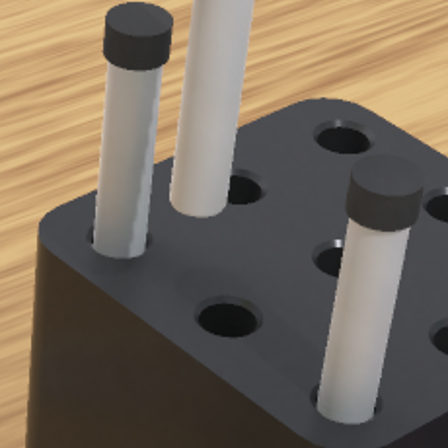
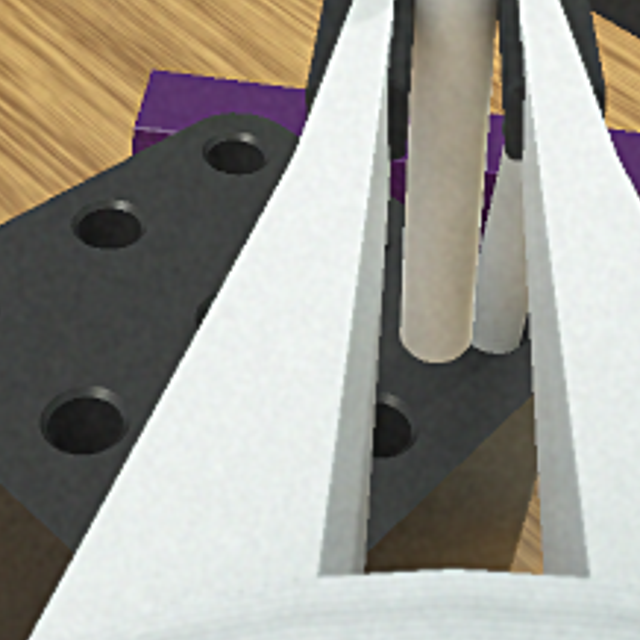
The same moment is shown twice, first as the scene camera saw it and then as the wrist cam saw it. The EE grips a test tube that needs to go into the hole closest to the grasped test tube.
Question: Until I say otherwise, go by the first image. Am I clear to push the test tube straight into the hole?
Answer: No. Tilt the test tube's top 6.7° nearer to the camera, pivoting on its tip. Move the test tube 8.7 mm to the right and 4.4 mm further from the camera. Then guide it straight in.
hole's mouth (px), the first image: (228, 316)
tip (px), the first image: (197, 204)
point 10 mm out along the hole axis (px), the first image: (233, 275)
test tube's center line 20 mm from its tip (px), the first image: (209, 107)
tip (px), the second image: (435, 338)
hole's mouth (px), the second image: (377, 424)
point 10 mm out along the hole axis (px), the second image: (386, 380)
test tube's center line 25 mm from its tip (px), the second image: (443, 207)
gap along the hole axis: 28.2 mm
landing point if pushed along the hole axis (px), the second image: (407, 468)
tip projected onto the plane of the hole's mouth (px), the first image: (183, 324)
